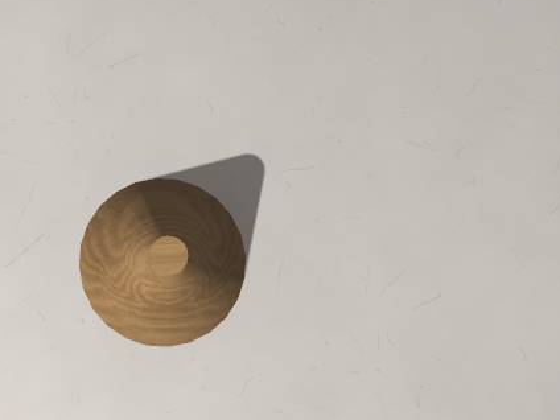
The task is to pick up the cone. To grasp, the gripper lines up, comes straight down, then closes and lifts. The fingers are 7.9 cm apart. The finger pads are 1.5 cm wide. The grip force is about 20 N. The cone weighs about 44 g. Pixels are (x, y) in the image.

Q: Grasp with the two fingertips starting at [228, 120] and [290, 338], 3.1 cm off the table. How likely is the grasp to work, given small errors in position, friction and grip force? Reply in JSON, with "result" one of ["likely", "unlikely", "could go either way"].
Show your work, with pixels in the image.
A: Way in: clear.
Between the pads: nothing. They close 1.0 cm to the side of it.
Answer: {"result": "unlikely"}
